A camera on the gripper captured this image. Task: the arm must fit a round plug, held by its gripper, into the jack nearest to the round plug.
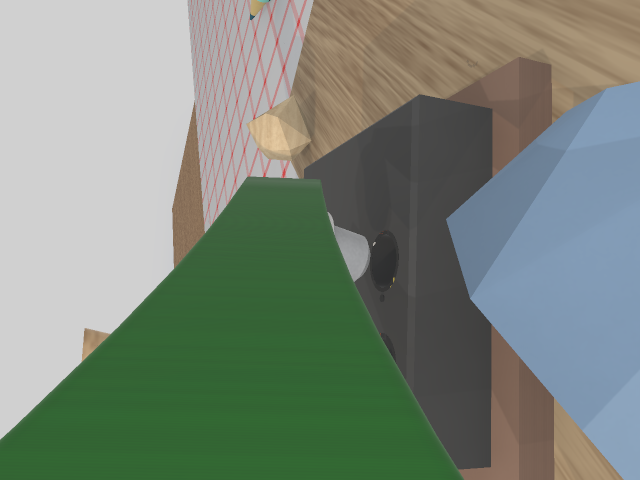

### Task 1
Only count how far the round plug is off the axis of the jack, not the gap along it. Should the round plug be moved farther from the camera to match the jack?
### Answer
No

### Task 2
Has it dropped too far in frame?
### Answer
Yes

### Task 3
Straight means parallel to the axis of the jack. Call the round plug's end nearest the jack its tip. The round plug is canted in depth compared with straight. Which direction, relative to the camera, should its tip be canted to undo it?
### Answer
Toward the camera

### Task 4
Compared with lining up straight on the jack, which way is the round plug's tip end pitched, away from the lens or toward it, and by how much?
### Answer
Away from the lens, 6°

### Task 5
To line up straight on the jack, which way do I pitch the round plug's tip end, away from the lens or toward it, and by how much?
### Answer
Toward the lens, 6°

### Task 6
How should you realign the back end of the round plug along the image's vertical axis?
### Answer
Tilt it down

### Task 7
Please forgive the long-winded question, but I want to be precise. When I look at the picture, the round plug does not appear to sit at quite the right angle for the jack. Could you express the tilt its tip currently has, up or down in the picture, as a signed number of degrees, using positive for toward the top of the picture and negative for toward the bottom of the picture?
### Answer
-12°

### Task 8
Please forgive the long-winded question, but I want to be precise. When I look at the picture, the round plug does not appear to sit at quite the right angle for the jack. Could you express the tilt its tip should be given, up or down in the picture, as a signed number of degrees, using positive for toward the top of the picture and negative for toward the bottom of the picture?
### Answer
+12°
